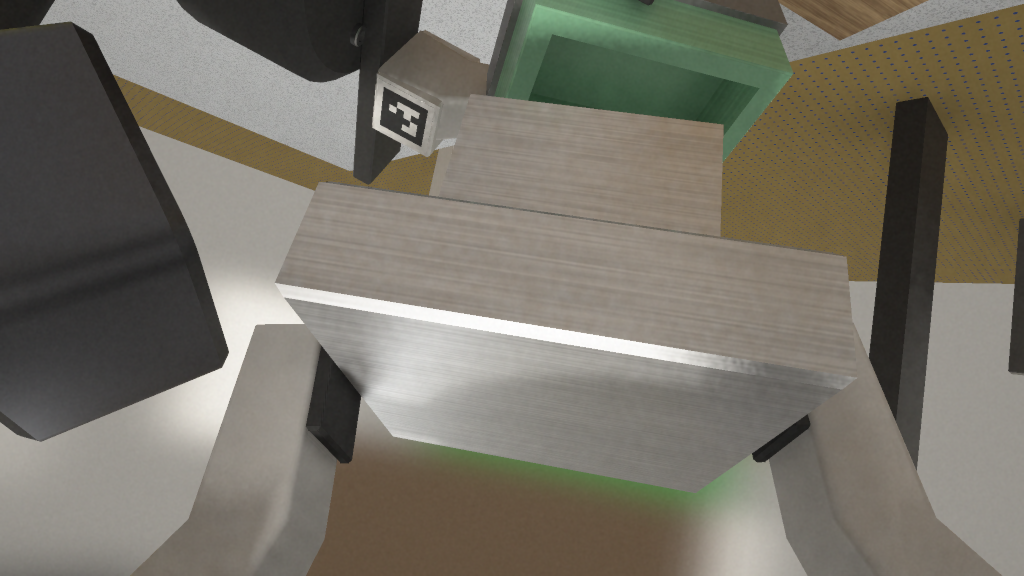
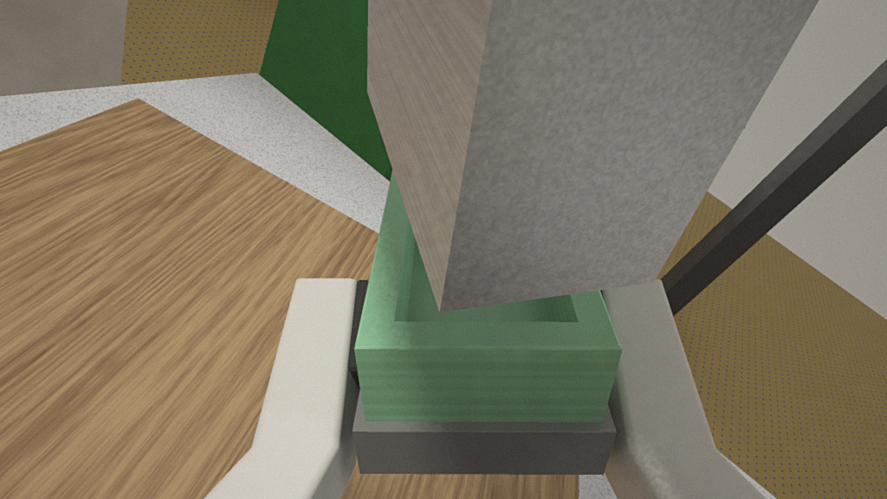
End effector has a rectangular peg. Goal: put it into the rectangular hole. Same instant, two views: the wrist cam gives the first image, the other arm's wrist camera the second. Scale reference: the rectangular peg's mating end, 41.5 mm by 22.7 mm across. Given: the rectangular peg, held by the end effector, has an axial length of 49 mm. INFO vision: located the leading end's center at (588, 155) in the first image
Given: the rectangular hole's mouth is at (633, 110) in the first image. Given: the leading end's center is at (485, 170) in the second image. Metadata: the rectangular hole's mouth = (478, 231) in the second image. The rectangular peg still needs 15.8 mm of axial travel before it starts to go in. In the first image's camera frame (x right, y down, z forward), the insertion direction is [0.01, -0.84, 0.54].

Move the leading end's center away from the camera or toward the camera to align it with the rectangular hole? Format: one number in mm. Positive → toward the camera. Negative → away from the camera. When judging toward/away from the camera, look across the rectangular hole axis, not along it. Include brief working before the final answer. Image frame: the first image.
The first image: leading end at (588, 155), rectangular hole at (633, 110)
The second image: leading end at (485, 170), rectangular hole at (478, 231)
Let g be the gap along the axis, d the offset away from the first image's camera, and s the offset to the right in the first image
s ≈ -9.3 mm
In the first image it looks 6.1 mm out along the axis: 0.66 g + 0.75 d + 0.04 s = 6.1
In the second image it looks 0.5 mm across the axis (right is positive): 0.85 d - 0.53 s = 0.5
Solving: g = 15.7 mm, d = -5.2 mm
Final answer: -5.2

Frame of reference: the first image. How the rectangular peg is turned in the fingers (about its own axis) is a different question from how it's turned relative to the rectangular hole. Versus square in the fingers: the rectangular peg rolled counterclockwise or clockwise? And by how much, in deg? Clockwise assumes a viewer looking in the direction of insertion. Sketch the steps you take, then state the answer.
Across its leading end, its midline runs from (476, 141) to (705, 171)
Square in the fingers, that would run from (476, 140) to (704, 171)
So it's rolled about 1° counterclockwise
Final answer: Counterclockwise, 1 deg

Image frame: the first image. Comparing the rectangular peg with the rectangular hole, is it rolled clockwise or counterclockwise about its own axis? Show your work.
Across its leading end, its midline runs from (476, 141) to (705, 171)
Matched to the rectangular hole, that would run from (478, 118) to (692, 190)
So it's rolled about 16° counterclockwise
Final answer: Counterclockwise

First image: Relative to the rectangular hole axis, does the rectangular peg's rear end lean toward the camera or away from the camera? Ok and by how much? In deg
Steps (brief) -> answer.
If it were straight, the rectangular peg would be seen about 45° from end-on
It's seen about 48° from end-on
Its rear end leans 48 - 45 = 3° away from the camera, so its leading end points toward the camera
Final answer: Away, 3 deg

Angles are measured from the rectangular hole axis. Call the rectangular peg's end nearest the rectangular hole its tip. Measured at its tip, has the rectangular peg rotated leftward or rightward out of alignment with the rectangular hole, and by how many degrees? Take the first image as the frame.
Rightward, 11°

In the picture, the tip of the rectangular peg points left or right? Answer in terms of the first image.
right

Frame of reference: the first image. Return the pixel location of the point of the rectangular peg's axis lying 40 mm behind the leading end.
(553, 360)

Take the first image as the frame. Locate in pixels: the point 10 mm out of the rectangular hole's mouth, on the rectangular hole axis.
(638, 146)

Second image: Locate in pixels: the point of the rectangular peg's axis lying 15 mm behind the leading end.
(510, 50)

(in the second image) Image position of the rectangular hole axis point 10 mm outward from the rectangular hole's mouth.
(481, 173)

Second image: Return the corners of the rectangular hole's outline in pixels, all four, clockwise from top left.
(414, 172), (533, 172), (578, 322), (394, 321)

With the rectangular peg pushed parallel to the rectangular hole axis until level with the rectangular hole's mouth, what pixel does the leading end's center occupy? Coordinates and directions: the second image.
(480, 272)

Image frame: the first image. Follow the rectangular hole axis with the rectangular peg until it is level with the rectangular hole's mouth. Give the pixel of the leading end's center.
(583, 97)

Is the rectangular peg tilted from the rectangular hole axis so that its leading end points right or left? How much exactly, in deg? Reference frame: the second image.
Left, 8 deg
